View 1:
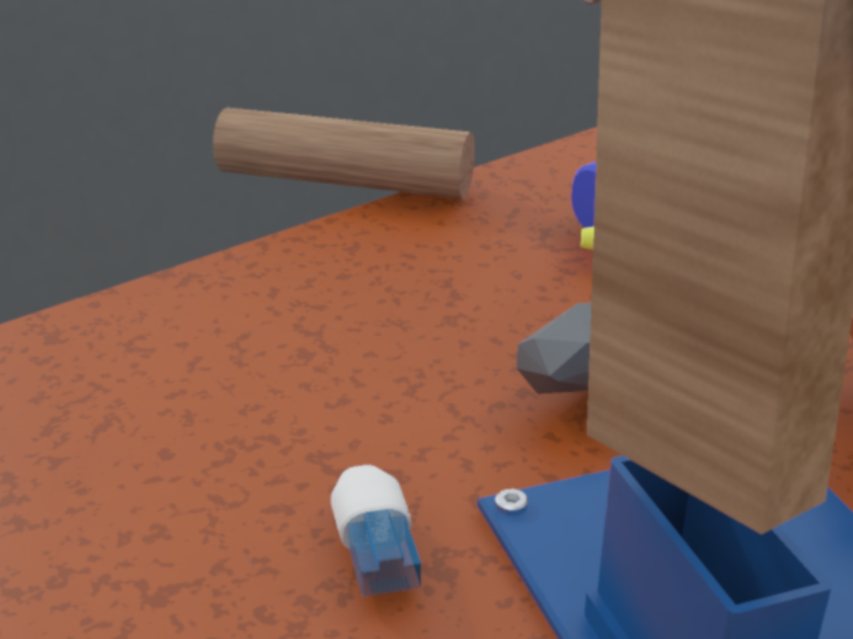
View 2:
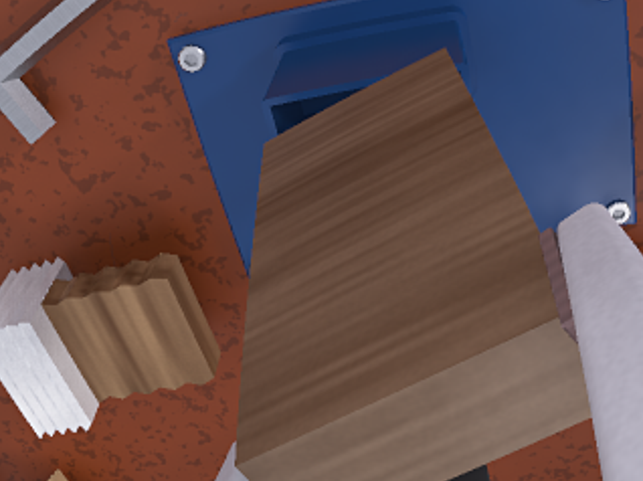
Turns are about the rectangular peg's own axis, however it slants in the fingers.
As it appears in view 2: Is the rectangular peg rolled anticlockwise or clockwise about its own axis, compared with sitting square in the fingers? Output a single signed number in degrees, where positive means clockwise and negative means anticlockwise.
13
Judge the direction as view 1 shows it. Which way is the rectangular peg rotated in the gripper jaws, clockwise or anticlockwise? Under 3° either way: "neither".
Clockwise
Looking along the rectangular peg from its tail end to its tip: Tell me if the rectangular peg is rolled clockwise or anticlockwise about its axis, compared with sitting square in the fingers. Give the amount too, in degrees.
Clockwise, 13°
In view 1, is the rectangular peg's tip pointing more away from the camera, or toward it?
Away
